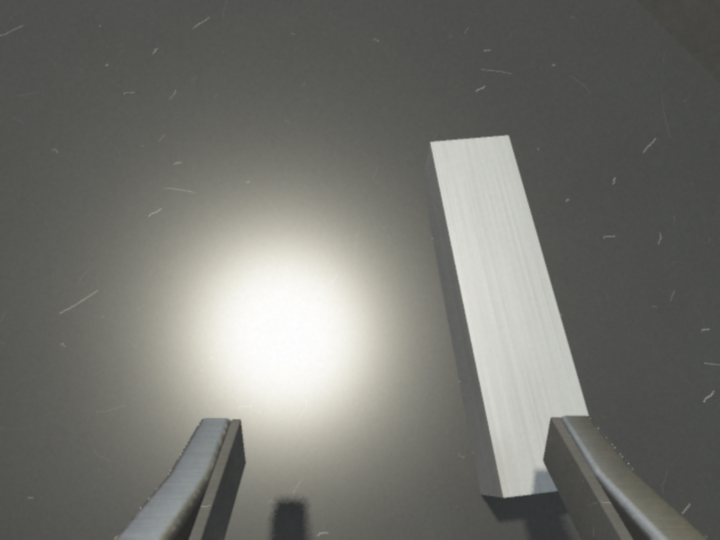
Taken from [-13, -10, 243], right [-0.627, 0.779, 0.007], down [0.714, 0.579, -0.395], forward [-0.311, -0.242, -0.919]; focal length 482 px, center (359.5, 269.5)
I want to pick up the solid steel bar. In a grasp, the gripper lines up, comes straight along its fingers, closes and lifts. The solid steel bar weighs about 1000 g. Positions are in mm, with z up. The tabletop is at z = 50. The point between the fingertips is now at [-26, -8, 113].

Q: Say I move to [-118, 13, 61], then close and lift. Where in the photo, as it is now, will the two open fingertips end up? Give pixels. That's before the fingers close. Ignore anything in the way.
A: [469, 296] and [660, 295]

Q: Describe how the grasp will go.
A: A finger hits the solid steel bar on the way in.

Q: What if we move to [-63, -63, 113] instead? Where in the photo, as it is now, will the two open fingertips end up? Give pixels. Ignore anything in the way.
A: [198, 219] and [449, 218]

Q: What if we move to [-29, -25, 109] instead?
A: [208, 388] and [491, 386]
